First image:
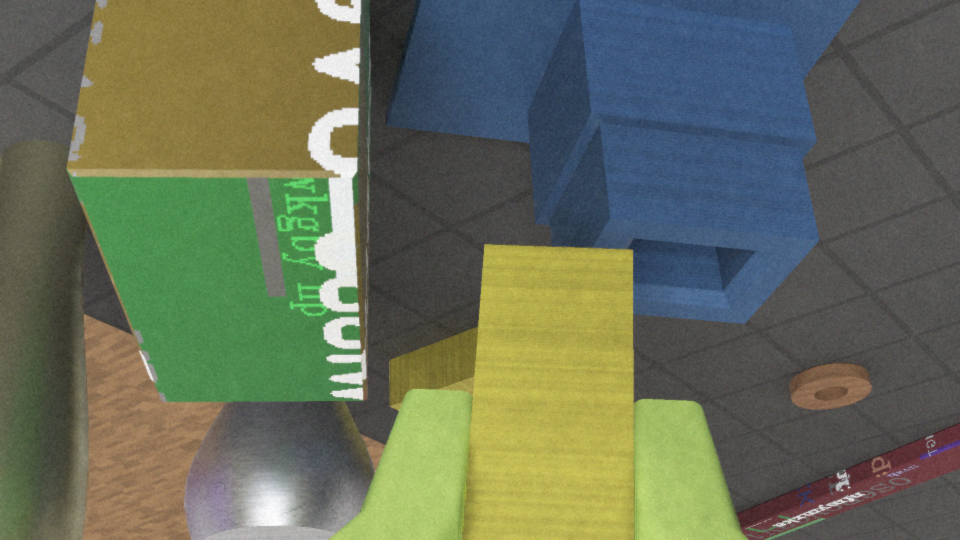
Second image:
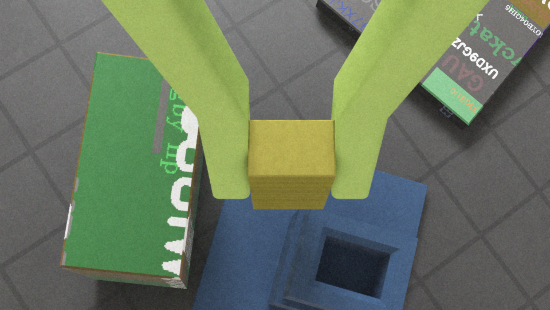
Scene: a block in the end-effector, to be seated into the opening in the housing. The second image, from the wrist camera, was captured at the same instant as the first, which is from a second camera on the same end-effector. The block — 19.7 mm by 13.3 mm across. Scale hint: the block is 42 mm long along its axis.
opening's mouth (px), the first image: (682, 275)
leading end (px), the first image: (557, 271)
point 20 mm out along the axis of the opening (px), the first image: (699, 390)
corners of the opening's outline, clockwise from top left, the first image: (637, 246), (760, 258), (724, 301), (607, 291)
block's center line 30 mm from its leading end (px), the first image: (550, 475)
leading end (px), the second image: (288, 186)
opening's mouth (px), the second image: (354, 266)
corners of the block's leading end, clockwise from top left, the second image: (253, 163), (322, 163), (323, 209), (253, 209)
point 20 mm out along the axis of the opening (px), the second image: (370, 261)
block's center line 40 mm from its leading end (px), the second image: (291, 149)
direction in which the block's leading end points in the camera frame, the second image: [0.00, 0.25, 0.97]
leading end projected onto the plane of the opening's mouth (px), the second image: (283, 193)
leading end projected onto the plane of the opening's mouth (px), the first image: (551, 204)

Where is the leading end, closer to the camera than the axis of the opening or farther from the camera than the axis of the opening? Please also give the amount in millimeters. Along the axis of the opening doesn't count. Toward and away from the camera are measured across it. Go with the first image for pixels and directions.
closer, 24.2 mm

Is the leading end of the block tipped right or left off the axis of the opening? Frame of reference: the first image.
right

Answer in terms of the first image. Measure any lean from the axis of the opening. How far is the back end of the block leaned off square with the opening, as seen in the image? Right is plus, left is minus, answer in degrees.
-6°

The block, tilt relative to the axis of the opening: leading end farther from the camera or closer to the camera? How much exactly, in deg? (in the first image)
farther, 2 degrees

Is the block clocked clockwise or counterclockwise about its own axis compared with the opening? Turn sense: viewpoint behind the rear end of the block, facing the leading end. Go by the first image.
counterclockwise

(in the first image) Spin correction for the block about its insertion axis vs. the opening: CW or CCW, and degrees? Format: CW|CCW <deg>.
CW 15

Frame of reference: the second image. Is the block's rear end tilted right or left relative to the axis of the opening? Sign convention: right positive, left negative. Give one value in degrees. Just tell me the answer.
-6

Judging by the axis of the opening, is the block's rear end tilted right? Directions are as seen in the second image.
no

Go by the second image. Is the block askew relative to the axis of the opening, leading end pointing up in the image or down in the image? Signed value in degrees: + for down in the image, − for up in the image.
+1
